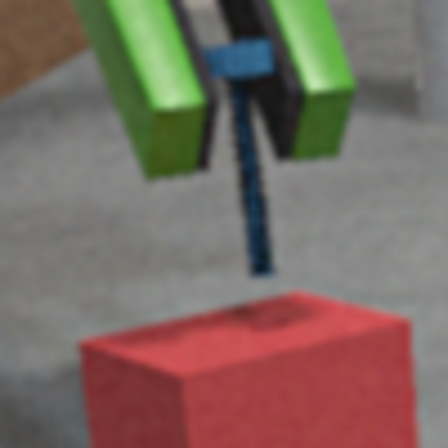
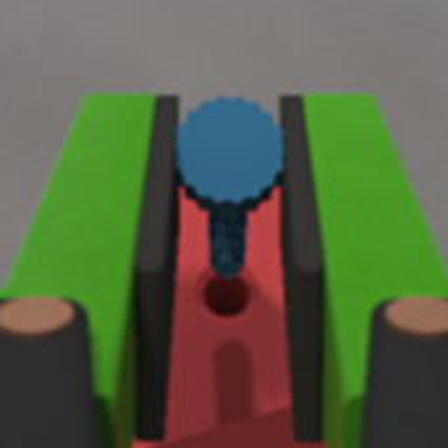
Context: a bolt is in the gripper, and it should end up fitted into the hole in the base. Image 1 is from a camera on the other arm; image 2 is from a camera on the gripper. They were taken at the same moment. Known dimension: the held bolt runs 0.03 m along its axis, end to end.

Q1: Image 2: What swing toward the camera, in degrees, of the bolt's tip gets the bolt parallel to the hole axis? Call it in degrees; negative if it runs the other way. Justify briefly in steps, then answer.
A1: If it were straight, the bolt would be seen about 24° from end-on
It's seen about 18° from end-on
Its upper end leans 24 - 18 = 6° toward the camera, so its tip points away from the camera
Answer: 6
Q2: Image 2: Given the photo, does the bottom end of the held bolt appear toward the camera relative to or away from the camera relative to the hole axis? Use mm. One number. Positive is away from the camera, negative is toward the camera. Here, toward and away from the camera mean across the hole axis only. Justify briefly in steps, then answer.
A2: Image 2: tip at (227, 259), hole at (226, 291)
Image 1: tip at (263, 276), hole at (266, 324)
Let g be the gap along the axis, d the offset away from image 2's camera, and s the offset to the right in image 2
s ≈ 0.1 mm
In image 2 it looks 3.1 mm out along the axis: 0.39 g + 0.92 d = 3.1
In image 1 it looks 6.3 mm out along the axis: 0.97 g - 0.22 d - 0.07 s = 6.3
Solving: g = 6.6 mm, d = 0.6 mm
Answer: 0.6
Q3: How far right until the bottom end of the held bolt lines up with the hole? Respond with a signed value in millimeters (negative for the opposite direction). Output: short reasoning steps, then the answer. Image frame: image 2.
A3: Tip at (227, 259), hole at (226, 291)
Gap along the axis ≈ 6.6 mm
Pushed straight in, it lands at (227, 285)
Its miss has a component of 0.7 px right
Scale that way ≈ 9.59 px/mm
Offset = 0.7 / 9.59 = 0.1 mm
Answer: -0.1
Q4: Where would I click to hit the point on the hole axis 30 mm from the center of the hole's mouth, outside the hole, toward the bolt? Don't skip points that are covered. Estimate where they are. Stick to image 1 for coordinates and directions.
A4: (245, 96)
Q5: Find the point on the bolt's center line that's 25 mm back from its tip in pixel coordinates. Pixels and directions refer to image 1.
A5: (238, 83)
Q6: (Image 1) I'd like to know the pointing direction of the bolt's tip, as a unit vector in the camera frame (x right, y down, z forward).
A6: [0.11, 0.97, 0.23]
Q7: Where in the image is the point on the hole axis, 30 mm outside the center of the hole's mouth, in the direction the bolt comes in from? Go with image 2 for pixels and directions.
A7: (226, 155)
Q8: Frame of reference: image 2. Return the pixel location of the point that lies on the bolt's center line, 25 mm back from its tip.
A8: (228, 169)
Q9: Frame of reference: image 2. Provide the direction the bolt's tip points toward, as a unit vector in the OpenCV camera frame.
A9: [-0.01, 0.54, 0.84]
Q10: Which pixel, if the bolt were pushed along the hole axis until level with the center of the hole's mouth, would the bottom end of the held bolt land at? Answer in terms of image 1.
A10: (267, 325)
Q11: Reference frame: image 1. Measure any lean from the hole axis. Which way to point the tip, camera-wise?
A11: Away from the camera.
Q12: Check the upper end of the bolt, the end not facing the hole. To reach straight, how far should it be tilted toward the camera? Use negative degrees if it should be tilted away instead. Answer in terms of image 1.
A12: 6°
